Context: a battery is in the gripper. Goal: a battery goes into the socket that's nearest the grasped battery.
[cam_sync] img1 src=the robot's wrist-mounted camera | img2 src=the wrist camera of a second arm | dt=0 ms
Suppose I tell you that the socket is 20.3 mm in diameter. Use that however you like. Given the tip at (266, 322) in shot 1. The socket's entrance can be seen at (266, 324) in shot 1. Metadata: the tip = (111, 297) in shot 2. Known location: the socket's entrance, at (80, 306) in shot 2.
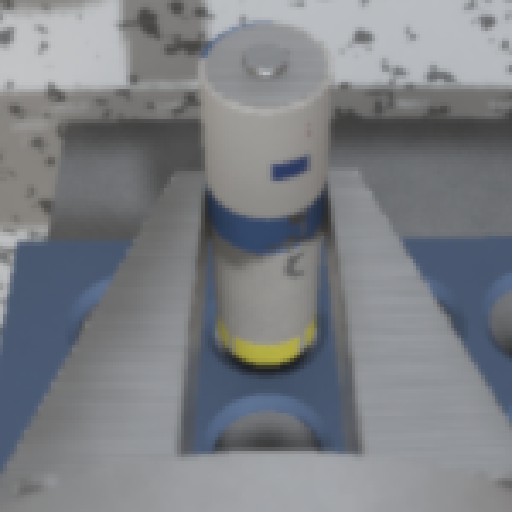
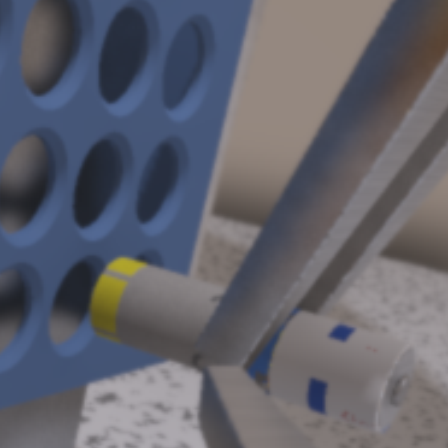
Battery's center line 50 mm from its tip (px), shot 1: (266, 139)
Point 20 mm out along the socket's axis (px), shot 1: (265, 264)
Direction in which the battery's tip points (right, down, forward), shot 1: [0.00, 0.63, 0.78]
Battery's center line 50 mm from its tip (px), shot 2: (323, 365)
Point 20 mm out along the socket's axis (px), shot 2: (155, 331)
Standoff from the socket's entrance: 7.6 mm
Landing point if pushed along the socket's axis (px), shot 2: (83, 287)
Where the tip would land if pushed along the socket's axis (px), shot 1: (266, 343)
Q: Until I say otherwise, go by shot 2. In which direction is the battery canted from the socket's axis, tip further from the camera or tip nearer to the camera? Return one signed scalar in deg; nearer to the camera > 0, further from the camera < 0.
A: -0.2
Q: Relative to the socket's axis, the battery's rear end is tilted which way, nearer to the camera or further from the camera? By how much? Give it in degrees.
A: Nearer, 0.2 deg
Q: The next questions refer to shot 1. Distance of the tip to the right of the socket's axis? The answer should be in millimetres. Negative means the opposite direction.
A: +0.1
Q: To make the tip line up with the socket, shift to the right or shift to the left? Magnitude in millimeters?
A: Left, 0.1 mm
